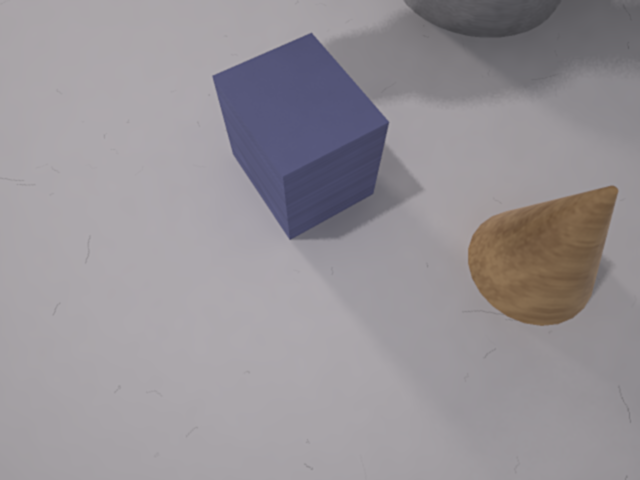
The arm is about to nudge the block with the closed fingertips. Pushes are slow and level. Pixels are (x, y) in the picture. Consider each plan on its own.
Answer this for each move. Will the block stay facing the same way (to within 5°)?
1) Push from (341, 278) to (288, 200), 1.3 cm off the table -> No
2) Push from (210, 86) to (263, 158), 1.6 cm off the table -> No
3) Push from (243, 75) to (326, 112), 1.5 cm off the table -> No
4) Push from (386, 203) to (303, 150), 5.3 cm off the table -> No
